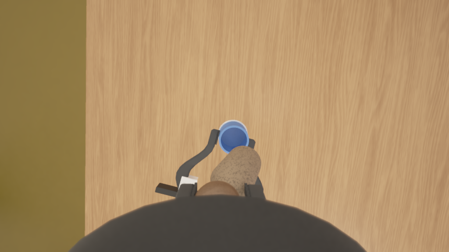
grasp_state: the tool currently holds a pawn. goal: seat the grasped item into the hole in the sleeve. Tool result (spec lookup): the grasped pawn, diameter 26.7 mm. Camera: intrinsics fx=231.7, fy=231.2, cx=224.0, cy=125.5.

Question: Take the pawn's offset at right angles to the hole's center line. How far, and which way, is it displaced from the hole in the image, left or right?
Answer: 4.4 mm right
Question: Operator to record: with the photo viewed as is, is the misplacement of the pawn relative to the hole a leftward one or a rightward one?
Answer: Rightward
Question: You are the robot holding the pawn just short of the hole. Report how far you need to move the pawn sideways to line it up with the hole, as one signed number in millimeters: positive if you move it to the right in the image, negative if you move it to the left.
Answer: -4.4 mm
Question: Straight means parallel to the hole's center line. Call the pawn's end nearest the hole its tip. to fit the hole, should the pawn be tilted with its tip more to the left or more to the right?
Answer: left
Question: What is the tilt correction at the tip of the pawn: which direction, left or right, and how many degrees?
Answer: Left, 16°
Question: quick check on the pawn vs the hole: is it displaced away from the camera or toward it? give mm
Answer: away from the camera, 2.7 mm
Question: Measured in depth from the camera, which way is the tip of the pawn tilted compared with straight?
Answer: Away from the camera
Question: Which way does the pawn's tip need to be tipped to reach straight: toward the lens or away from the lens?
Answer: Toward the lens, by 5°.
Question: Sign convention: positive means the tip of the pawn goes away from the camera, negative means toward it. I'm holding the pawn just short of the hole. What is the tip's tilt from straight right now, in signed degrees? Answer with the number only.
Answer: 5
